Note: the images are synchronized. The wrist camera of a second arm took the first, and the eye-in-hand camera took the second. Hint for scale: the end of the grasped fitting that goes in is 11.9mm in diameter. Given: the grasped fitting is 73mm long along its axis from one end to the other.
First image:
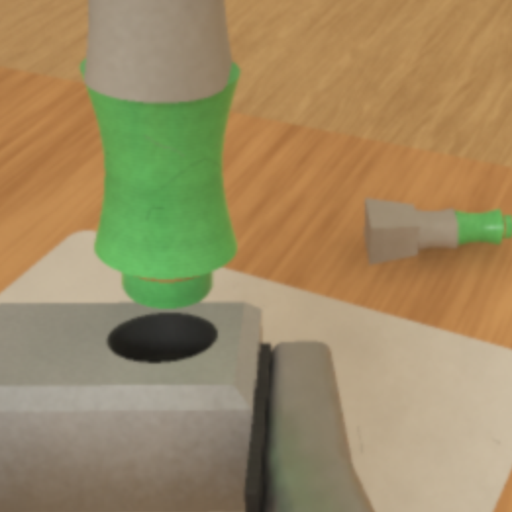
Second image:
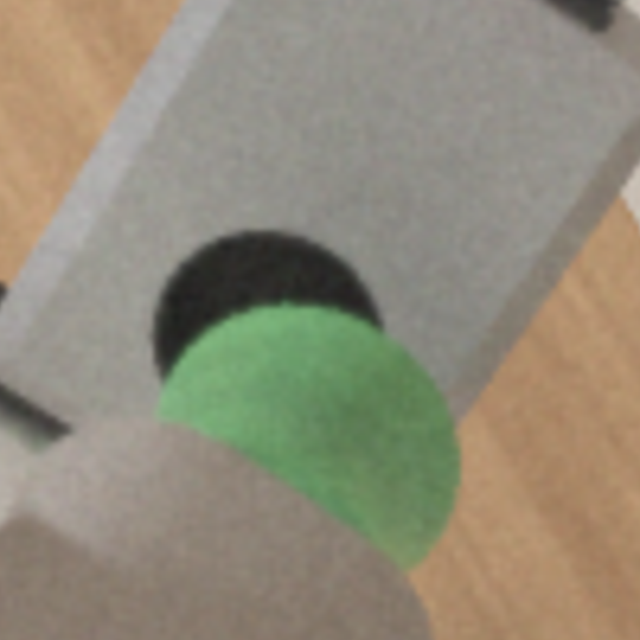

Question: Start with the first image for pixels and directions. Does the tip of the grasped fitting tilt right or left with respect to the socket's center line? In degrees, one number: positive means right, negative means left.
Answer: -3

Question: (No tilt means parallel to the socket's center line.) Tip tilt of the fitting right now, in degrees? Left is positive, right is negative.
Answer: +3°

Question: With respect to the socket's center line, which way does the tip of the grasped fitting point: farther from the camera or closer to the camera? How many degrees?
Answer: 5° farther

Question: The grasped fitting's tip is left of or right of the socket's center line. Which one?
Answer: right

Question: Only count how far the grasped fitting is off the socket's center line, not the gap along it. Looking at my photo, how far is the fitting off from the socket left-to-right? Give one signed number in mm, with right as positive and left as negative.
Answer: +1.3 mm

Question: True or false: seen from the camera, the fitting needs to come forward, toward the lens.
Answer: True

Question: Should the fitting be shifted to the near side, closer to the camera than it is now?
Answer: Yes
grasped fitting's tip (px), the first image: (167, 287)
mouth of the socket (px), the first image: (162, 336)
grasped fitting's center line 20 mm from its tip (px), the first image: (163, 143)
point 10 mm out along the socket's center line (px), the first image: (155, 266)
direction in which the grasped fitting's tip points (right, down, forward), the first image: [-0.08, 0.82, 0.57]
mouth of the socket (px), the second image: (269, 345)
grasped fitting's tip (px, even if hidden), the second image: (327, 421)
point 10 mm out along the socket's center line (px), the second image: (251, 397)
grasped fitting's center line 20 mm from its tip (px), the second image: (258, 541)
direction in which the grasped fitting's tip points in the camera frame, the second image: [0.09, -0.48, 0.87]
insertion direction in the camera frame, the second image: [-0.02, -0.48, 0.88]
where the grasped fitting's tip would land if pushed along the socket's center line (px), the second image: (334, 395)
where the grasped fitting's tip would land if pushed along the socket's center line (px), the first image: (170, 319)

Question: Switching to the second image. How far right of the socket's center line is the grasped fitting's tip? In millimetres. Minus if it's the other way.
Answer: 4.7

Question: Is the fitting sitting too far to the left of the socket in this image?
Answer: No

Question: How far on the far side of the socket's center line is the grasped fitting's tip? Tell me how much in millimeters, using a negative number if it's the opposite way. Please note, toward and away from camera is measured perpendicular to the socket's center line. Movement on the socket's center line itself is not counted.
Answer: 1.8

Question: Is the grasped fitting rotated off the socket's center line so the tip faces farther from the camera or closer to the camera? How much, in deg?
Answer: 2° closer
